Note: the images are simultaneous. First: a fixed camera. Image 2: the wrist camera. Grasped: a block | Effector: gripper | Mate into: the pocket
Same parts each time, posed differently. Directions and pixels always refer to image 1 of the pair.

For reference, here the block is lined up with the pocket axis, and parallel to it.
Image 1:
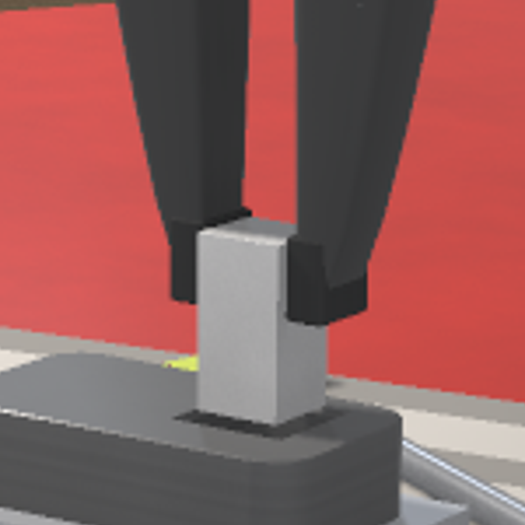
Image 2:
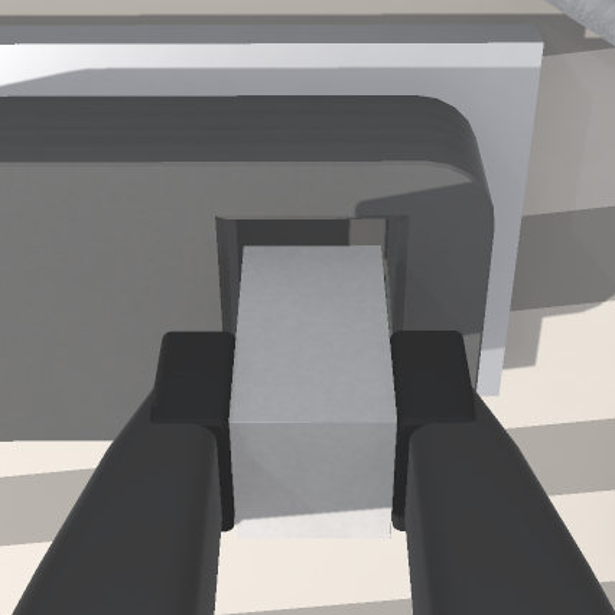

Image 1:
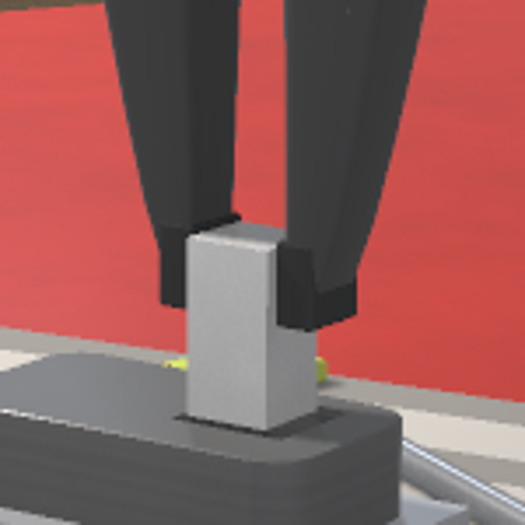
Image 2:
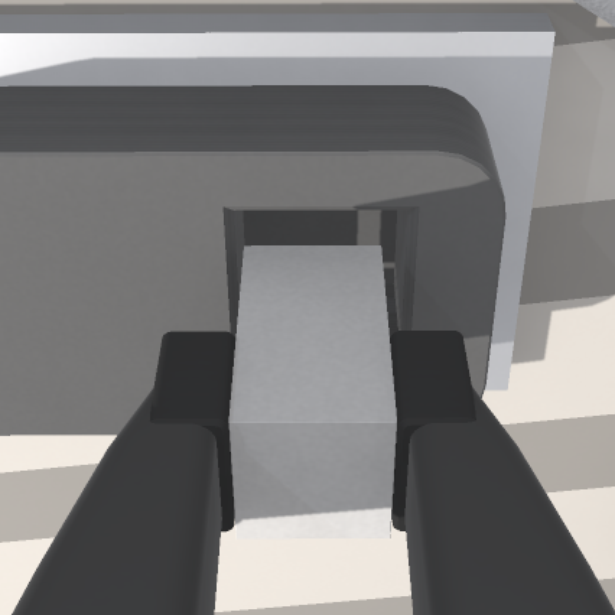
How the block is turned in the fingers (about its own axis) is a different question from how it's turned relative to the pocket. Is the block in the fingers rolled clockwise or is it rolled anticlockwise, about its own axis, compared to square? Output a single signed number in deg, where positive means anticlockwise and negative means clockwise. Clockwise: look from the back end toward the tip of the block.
0
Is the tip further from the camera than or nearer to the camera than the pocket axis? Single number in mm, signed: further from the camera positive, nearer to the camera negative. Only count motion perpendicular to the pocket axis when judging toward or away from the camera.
-0.8
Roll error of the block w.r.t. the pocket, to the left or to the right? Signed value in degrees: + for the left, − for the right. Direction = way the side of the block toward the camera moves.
0
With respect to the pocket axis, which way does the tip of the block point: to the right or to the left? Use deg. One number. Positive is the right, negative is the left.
0
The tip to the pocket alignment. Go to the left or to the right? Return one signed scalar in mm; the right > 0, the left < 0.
1.7
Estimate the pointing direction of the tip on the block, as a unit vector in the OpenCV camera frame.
[-0.06, 0.95, 0.30]

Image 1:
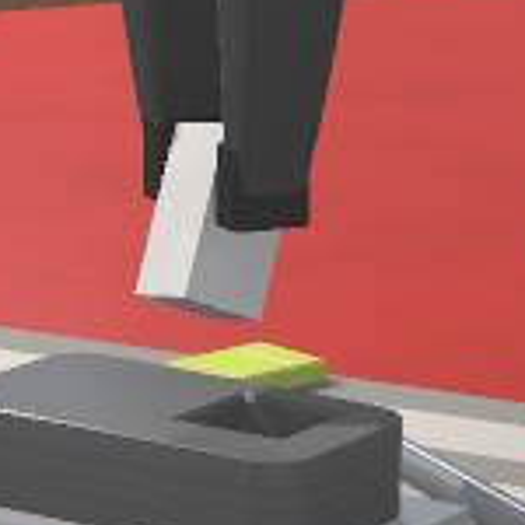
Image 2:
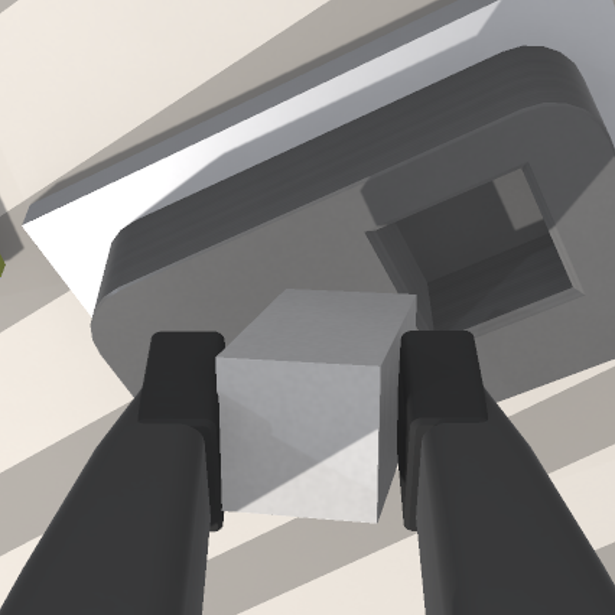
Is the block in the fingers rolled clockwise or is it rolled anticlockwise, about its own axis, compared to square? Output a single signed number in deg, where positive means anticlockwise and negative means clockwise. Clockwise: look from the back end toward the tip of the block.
0
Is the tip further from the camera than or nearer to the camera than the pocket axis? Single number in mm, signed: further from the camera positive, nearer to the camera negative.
13.0
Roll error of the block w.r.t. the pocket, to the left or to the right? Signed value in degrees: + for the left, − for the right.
25
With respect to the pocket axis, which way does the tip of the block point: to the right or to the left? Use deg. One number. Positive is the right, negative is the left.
-13
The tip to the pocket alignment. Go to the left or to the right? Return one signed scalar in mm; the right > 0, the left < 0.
11.0
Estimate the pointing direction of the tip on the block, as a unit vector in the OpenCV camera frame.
[-0.22, 0.97, -0.09]

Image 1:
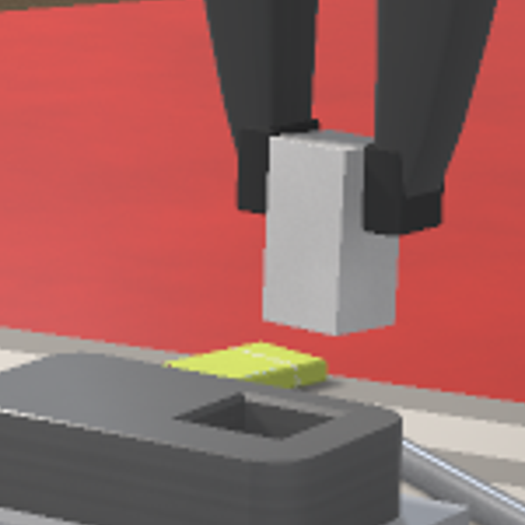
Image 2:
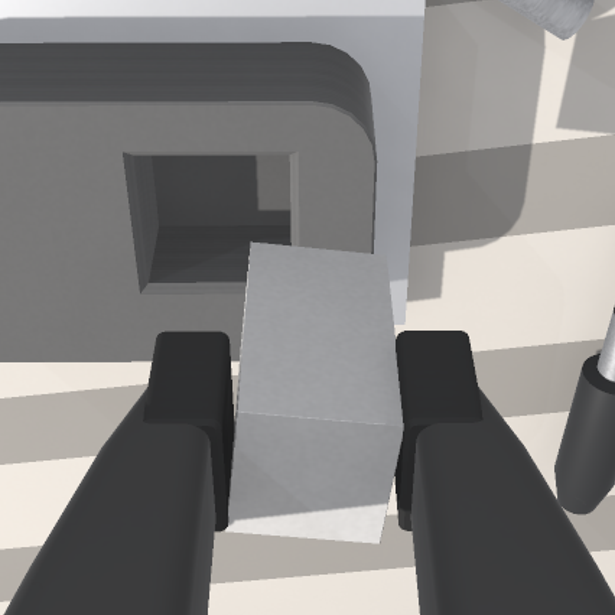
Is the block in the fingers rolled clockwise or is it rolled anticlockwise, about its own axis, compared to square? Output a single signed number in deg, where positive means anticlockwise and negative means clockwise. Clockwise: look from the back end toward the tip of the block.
-7
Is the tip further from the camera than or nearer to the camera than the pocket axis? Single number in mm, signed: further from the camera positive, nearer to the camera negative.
-6.2
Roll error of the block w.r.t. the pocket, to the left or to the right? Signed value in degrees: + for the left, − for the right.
7
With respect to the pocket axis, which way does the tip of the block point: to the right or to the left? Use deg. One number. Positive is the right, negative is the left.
-2
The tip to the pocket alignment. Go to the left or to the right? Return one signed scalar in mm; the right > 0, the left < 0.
-10.8
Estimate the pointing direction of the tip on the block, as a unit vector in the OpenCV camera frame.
[-0.09, 0.96, 0.25]
